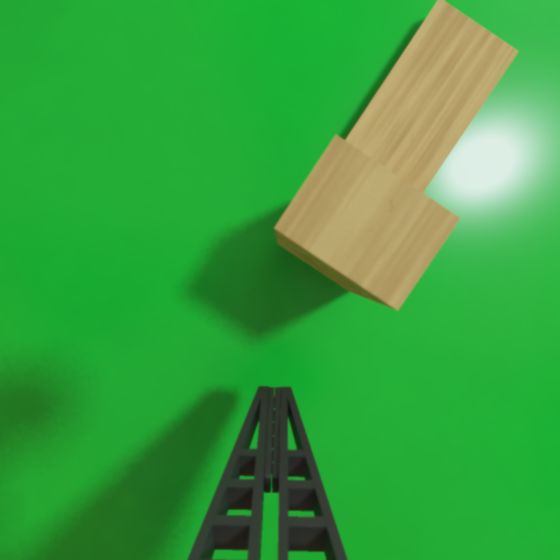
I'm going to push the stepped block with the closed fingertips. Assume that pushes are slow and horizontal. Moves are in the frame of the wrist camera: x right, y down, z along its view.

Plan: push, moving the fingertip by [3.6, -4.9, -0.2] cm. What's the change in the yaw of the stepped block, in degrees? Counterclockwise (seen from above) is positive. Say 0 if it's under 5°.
10

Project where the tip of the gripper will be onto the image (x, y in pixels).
[375, 258]

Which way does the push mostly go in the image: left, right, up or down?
up

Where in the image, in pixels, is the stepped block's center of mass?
[370, 191]

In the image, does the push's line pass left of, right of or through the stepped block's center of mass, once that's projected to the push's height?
Right of it

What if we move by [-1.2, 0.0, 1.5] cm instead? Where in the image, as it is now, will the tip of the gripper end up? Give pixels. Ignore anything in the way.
[245, 382]

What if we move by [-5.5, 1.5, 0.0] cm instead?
[122, 433]

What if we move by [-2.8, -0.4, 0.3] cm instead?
[198, 380]

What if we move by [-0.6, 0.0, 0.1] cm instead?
[258, 393]

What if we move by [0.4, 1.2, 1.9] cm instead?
[286, 410]
